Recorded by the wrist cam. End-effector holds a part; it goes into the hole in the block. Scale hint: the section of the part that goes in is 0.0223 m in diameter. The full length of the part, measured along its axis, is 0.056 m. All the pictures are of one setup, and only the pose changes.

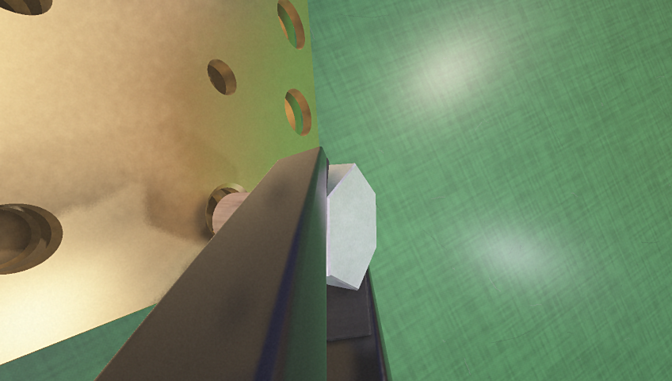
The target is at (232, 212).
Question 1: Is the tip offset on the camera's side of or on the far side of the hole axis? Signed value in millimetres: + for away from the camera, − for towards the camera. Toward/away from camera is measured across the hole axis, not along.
-3
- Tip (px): (236, 218)
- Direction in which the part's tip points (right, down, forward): [-0.87, 0.02, 0.49]

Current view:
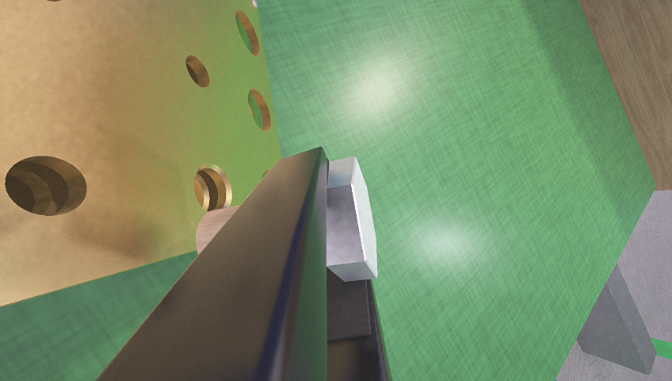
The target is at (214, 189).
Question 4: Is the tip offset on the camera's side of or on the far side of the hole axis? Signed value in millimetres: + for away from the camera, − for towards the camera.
-27
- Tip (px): (218, 239)
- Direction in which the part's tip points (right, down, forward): [-0.96, 0.18, 0.22]

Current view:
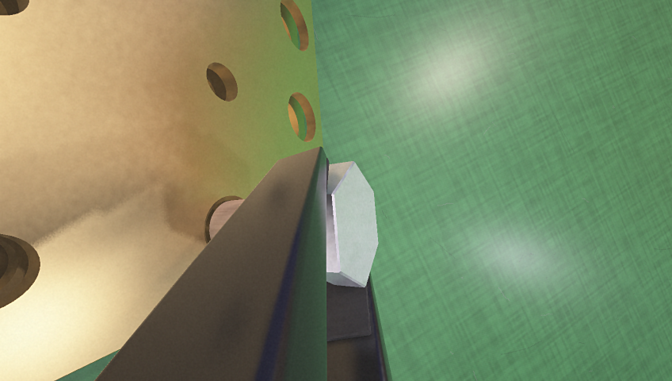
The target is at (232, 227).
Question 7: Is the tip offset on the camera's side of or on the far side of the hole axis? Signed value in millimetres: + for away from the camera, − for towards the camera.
0
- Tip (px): (233, 227)
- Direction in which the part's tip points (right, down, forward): [-0.90, 0.09, 0.43]

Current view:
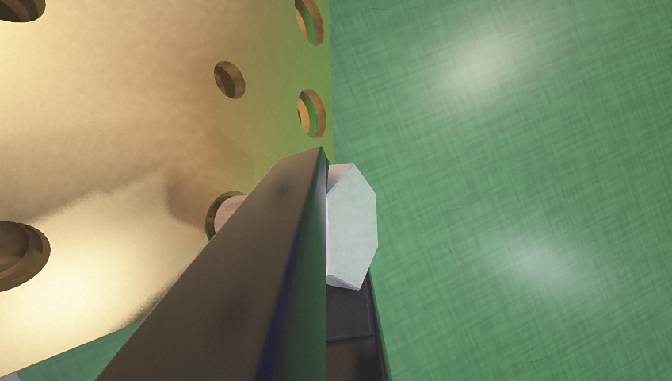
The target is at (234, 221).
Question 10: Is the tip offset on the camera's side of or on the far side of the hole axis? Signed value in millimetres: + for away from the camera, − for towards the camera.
0
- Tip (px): (238, 221)
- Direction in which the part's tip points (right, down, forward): [-0.86, 0.04, 0.50]

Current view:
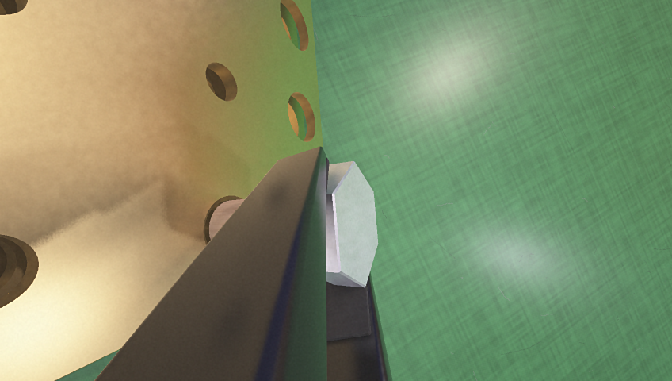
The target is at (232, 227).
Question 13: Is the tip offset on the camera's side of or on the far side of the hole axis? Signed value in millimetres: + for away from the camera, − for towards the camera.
0
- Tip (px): (232, 227)
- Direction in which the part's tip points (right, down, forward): [-0.90, 0.09, 0.43]

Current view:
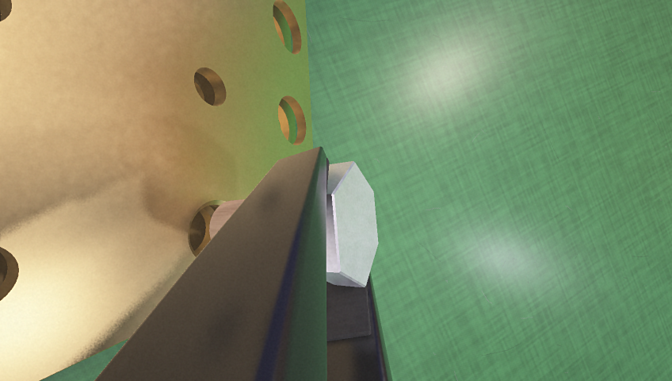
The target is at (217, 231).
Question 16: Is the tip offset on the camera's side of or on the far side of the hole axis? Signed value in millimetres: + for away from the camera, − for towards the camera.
1
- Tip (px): (233, 227)
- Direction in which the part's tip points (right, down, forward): [-0.90, 0.09, 0.43]

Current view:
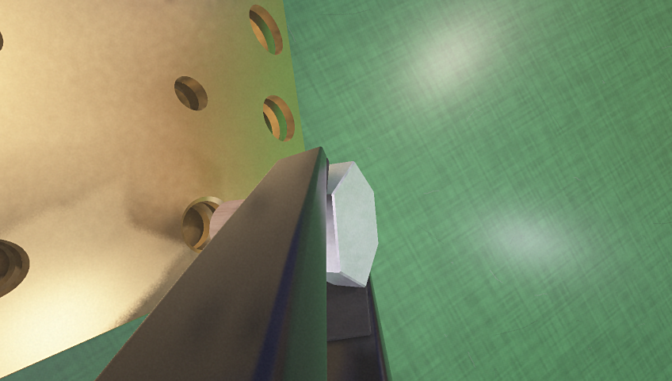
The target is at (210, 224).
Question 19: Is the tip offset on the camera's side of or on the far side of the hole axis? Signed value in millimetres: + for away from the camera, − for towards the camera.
-2
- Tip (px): (233, 227)
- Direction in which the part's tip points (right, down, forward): [-0.90, 0.09, 0.43]

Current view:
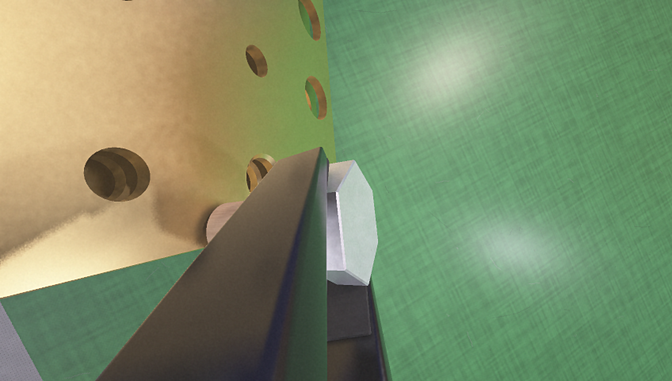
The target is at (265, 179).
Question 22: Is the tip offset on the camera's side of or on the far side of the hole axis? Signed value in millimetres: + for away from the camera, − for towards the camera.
-27
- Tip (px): (230, 230)
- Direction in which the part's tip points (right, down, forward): [-0.91, 0.11, 0.39]
